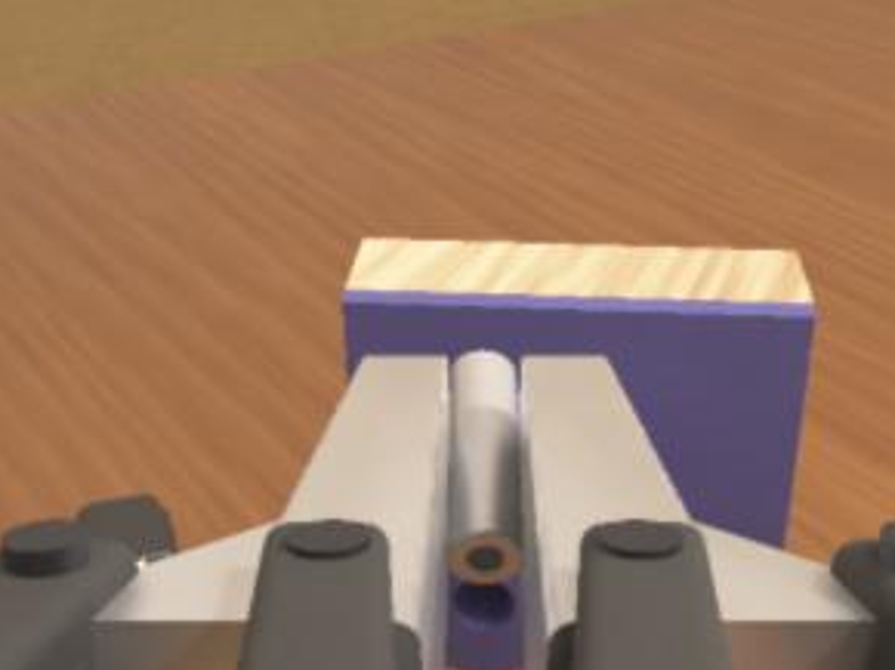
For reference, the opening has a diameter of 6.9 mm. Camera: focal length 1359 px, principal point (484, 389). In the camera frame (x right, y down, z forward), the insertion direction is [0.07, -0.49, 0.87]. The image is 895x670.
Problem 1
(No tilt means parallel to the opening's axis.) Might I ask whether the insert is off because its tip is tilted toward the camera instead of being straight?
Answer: Yes

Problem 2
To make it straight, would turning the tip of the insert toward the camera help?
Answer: No

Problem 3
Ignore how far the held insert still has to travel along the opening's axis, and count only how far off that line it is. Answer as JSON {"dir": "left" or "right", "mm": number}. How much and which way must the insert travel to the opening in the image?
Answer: {"dir": "right", "mm": 2.9}

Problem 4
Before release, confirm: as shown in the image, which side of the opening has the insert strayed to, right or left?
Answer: Left

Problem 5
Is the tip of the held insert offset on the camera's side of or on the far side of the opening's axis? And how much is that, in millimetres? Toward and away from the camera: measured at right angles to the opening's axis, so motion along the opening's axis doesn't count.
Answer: 28.2 mm to the camera's side

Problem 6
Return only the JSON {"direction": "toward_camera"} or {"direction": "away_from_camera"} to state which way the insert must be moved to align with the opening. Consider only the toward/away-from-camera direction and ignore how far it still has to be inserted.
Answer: {"direction": "away_from_camera"}

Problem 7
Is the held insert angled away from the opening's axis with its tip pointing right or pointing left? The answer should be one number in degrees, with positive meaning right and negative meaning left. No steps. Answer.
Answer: -6

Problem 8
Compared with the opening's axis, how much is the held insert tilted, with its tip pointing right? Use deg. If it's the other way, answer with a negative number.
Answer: -6
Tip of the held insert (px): (482, 377)
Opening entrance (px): (483, 604)
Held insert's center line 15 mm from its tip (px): (484, 485)
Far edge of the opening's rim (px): (479, 629)
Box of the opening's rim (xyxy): [451, 578, 514, 629]
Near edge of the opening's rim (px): (486, 578)
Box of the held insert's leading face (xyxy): [448, 351, 515, 402]

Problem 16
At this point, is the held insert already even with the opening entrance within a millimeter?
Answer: Yes
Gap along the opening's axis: 0.8 mm
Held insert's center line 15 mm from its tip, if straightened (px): (470, 460)
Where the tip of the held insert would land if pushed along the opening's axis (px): (482, 373)
